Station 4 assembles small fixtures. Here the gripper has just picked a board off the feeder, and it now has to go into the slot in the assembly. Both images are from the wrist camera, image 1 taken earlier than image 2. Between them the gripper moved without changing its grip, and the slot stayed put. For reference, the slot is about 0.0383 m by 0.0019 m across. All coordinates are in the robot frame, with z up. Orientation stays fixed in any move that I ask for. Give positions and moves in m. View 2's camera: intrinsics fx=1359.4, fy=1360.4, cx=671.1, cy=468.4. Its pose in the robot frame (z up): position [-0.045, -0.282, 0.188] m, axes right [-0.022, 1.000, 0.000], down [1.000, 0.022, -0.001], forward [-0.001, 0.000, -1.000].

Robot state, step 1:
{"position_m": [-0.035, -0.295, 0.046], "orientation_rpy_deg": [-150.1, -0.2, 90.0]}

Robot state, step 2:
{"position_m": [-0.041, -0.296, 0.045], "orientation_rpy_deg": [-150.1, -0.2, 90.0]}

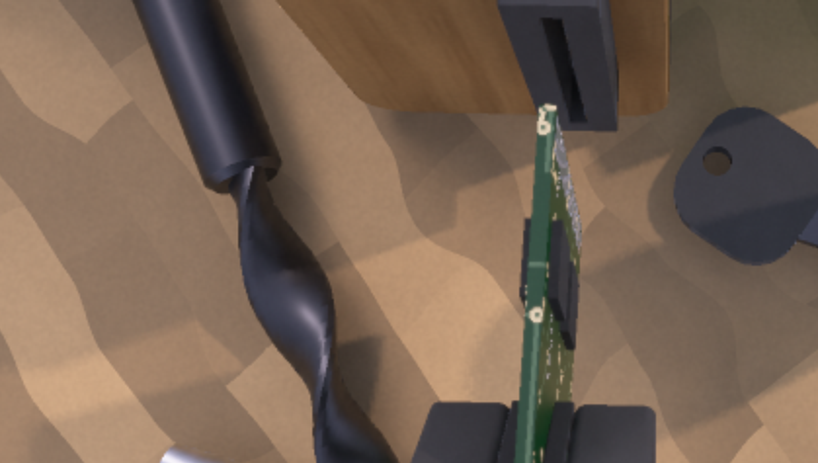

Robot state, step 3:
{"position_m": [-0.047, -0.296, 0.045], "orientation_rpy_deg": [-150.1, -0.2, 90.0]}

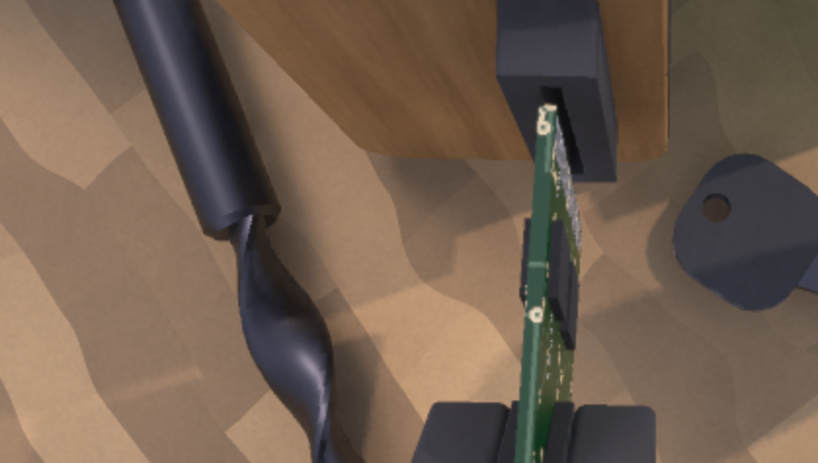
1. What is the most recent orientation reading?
[-150.1, -0.2, 90.0]
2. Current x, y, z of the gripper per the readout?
[-0.047, -0.296, 0.045]
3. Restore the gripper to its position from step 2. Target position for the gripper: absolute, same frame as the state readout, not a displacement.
[-0.041, -0.296, 0.045]
